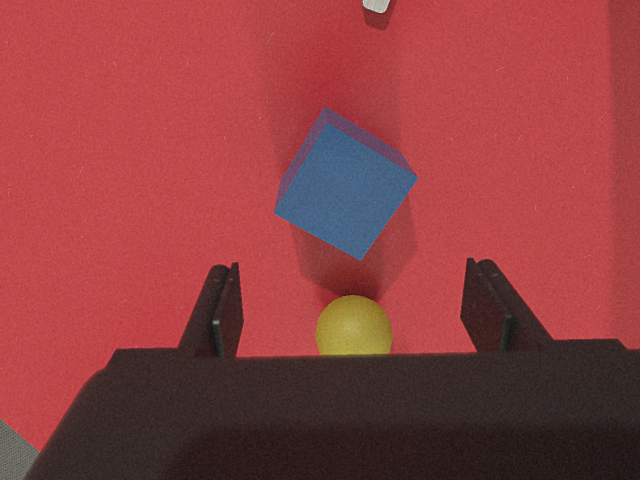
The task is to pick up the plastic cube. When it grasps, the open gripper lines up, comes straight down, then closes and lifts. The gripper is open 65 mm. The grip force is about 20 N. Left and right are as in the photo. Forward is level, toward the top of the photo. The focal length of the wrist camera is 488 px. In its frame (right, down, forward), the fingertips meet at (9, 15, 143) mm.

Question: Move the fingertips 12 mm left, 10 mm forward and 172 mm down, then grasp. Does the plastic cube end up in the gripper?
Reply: No

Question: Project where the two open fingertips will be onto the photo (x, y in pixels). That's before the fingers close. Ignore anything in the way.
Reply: (259, 135) and (366, 134)

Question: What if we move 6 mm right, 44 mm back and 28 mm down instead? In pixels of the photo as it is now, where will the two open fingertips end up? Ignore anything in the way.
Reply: (274, 354) and (444, 351)

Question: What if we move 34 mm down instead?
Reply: (254, 244) and (435, 240)

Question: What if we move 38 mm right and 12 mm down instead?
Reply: (366, 272) and (570, 268)

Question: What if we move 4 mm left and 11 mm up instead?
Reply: (221, 313) and (459, 308)
